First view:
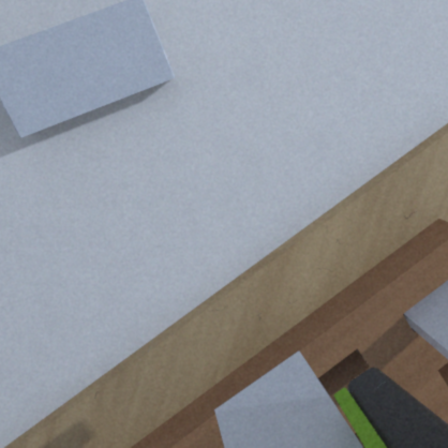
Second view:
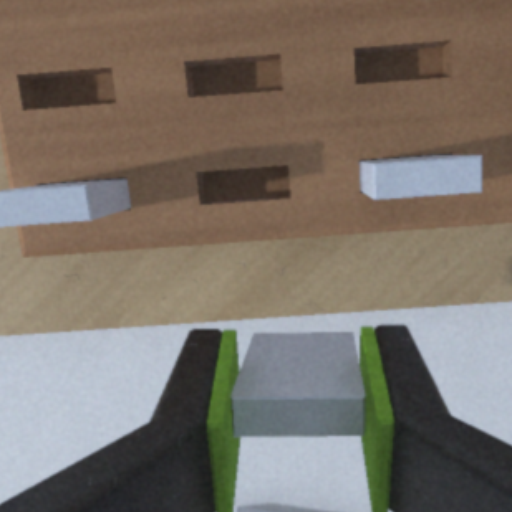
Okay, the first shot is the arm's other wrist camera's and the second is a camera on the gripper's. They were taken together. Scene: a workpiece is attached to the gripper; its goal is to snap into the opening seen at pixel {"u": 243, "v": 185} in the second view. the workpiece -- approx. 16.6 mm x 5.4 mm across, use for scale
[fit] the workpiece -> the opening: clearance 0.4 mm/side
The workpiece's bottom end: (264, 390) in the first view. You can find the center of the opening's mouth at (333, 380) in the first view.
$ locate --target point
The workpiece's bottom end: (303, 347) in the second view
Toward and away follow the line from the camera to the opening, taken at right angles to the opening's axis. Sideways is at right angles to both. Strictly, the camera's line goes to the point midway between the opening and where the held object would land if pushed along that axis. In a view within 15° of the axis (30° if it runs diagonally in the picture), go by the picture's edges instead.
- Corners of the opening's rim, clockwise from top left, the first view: (296, 394), (357, 348), (369, 366), (309, 411)
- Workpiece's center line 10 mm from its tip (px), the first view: (284, 432)
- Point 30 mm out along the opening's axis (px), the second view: (226, 194)
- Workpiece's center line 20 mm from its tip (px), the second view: (300, 385)
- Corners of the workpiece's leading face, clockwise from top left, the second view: (253, 332), (353, 331), (353, 362), (254, 363)
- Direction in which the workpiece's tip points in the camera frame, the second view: [0.03, -0.29, 0.96]
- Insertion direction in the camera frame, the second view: [0.01, -0.29, 0.96]
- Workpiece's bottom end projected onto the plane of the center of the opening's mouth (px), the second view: (303, 318)
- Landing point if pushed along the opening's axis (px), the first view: (237, 324)
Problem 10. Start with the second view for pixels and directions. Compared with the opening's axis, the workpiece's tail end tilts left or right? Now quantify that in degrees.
1.1 degrees left
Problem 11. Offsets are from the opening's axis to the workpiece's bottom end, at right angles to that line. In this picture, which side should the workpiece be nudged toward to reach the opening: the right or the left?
It should be nudged toward the left.
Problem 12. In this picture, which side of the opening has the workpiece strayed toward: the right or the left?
It has strayed toward the right.
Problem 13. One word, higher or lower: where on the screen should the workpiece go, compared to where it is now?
higher
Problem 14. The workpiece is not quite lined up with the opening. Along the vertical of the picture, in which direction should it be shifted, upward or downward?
Upward
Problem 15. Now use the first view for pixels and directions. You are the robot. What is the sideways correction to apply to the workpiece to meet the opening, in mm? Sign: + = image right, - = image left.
+12.4 mm
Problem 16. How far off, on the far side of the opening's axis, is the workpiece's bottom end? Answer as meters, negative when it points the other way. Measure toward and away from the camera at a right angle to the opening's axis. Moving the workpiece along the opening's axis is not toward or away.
-0.0251
